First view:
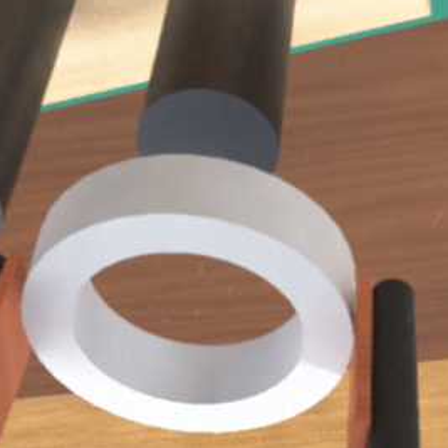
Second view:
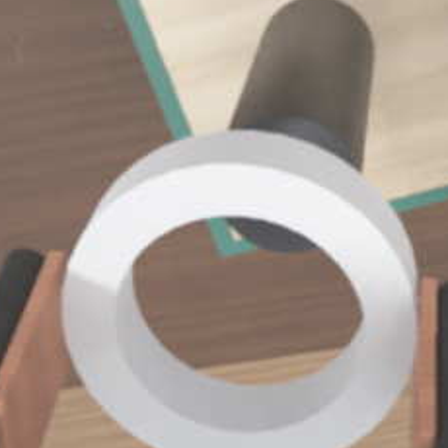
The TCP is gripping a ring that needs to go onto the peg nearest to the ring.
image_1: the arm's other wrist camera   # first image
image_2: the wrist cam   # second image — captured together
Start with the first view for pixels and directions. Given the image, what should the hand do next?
It's lined up and straight, so push it straight on.
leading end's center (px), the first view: x=197, y=273
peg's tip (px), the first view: x=207, y=147
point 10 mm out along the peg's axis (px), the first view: x=200, y=191
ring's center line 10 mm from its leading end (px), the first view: x=188, y=329
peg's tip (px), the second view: x=286, y=186
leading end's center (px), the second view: x=250, y=286
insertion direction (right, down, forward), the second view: [0.02, -0.49, 0.87]
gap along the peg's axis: 28.3 mm
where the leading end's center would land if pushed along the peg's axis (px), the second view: x=273, y=195
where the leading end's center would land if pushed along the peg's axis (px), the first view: x=219, y=140
